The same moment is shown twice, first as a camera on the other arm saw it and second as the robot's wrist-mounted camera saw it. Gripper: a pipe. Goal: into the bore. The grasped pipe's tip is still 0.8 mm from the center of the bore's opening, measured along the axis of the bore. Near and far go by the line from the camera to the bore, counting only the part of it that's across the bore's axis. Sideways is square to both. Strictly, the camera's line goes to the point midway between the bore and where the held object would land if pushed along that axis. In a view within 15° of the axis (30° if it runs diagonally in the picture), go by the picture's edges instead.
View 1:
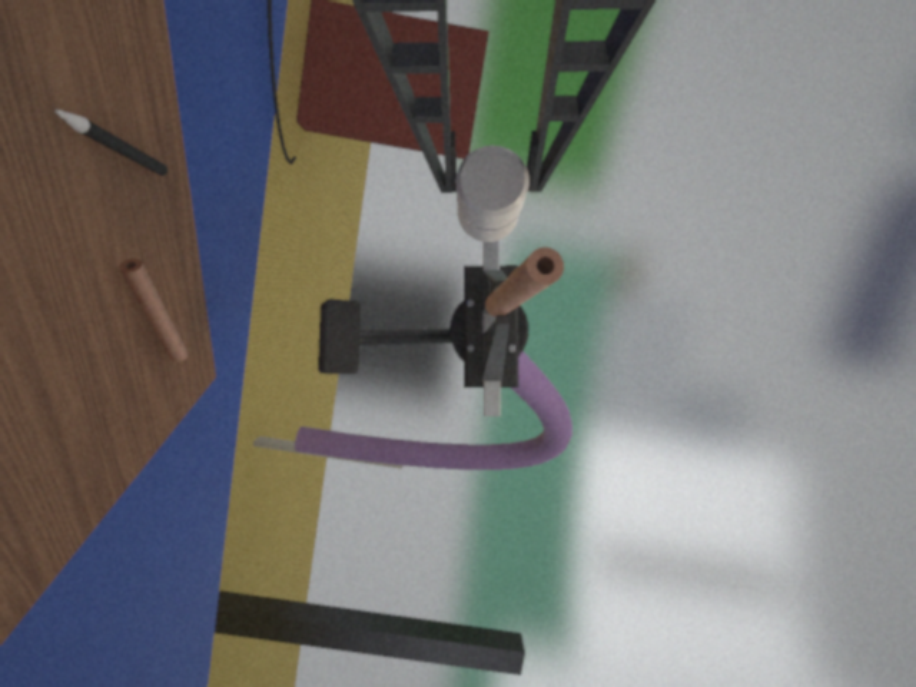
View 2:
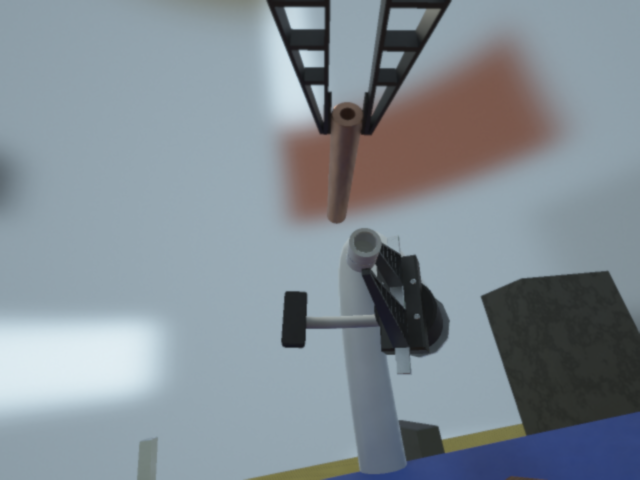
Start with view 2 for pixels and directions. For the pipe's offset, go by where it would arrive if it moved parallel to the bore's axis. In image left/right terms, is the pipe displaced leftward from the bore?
Yes
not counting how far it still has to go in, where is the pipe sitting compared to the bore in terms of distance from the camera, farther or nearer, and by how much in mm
farther, 16.3 mm
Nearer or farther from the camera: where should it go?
nearer
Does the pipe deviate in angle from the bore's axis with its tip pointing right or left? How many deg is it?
left, 1°
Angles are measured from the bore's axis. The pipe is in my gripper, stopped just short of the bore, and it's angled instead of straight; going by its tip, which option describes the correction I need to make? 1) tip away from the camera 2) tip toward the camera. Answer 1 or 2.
2
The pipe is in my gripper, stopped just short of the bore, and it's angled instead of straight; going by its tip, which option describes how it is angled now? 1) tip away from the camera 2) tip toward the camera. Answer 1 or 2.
1
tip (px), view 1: (545, 265)
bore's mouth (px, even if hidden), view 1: (488, 212)
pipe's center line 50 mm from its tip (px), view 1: (514, 290)
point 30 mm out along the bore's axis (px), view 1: (484, 237)
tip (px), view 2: (336, 214)
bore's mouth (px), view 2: (365, 242)
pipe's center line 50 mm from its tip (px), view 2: (341, 174)
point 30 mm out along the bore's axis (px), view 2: (371, 218)
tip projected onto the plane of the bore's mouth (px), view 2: (336, 215)
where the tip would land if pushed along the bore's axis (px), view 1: (545, 265)
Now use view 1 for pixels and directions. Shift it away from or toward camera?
Away
